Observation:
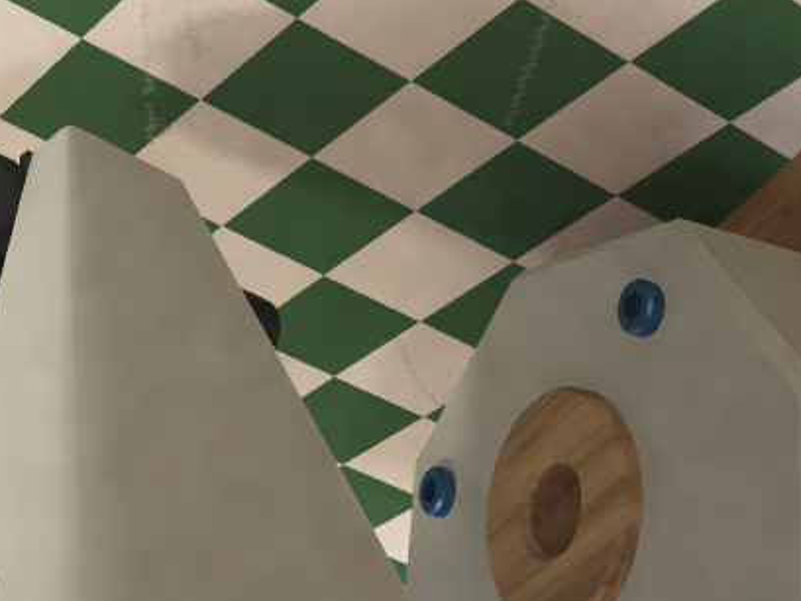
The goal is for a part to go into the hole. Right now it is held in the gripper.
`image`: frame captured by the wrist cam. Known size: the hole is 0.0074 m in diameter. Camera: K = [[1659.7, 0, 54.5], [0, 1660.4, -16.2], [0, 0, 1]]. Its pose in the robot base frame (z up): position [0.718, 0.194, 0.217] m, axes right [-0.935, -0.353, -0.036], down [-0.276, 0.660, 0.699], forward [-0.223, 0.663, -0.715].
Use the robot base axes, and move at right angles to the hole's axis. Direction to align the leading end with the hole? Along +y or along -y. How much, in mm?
3.5 mm -y
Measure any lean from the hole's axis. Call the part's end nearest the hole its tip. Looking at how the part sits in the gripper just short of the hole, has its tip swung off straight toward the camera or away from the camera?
Its tip has swung 14° away from the camera.
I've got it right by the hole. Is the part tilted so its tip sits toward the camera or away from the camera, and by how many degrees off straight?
Tip away from the camera, 14°
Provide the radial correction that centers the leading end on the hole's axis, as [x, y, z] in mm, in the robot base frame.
[0.0, -3.5, 11.6]
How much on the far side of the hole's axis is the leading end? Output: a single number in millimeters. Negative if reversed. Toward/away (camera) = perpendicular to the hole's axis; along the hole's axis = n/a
9.6
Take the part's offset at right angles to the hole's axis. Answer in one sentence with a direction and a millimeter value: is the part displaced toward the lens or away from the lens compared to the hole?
It is displaced 9.6 mm away from the lens.
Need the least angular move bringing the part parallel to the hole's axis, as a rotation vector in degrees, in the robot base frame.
[0, 1, 17]
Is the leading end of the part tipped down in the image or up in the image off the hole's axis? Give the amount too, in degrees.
8° down
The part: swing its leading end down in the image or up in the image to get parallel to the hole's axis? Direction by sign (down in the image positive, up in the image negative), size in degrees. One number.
-8
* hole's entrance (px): (549,506)
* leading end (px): (251,339)
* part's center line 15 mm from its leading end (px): (113,275)
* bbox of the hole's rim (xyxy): [523, 461, 576, 553]
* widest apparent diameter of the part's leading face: 85 px
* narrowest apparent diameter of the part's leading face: 50 px
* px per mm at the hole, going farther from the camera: 7.1
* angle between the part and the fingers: 90°
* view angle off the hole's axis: 57°
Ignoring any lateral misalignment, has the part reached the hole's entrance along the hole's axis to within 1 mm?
no
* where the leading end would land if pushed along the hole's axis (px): (503,402)
